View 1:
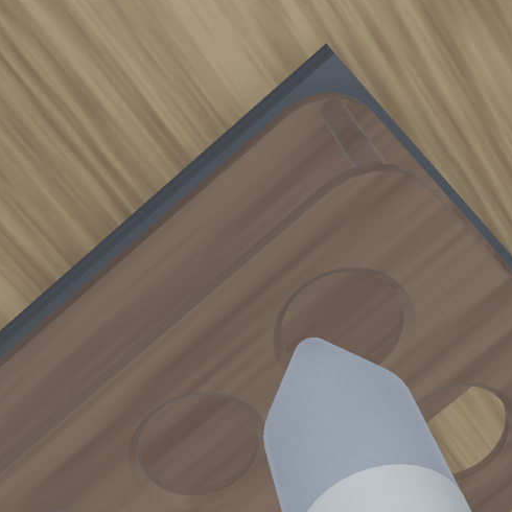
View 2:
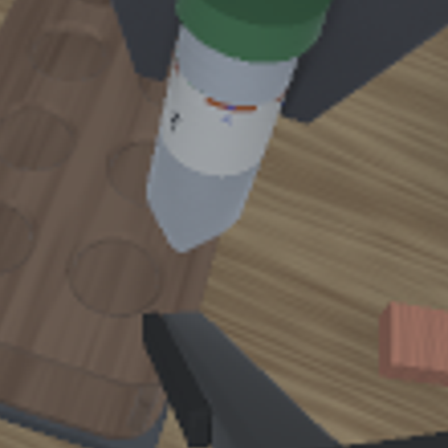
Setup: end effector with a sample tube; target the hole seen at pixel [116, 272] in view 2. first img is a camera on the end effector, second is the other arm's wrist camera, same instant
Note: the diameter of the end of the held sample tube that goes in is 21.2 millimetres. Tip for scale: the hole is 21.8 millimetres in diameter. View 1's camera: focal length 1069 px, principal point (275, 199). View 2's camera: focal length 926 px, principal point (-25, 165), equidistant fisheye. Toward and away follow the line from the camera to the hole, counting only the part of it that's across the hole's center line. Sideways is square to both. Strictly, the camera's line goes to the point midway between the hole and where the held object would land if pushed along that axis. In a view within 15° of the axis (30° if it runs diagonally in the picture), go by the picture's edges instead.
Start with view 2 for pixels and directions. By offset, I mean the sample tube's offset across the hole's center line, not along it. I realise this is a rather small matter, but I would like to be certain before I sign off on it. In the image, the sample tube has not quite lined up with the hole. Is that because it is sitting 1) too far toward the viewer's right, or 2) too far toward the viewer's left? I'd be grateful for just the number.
1
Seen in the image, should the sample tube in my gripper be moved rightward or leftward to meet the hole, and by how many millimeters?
Leftward, 13 mm
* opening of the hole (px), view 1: (345, 332)
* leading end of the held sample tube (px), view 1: (311, 352)
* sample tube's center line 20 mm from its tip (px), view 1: (342, 432)
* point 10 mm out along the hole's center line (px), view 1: (359, 364)
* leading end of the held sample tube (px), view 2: (180, 241)
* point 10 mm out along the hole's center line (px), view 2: (121, 251)
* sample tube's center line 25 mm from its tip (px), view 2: (200, 178)
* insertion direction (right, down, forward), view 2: [0.02, 0.59, 0.80]
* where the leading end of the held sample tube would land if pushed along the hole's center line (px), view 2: (168, 281)
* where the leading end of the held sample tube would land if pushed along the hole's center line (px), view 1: (289, 293)
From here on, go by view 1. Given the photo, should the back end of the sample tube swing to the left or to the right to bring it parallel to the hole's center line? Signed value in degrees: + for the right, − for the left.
0
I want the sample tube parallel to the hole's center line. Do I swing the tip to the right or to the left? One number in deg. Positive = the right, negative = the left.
0
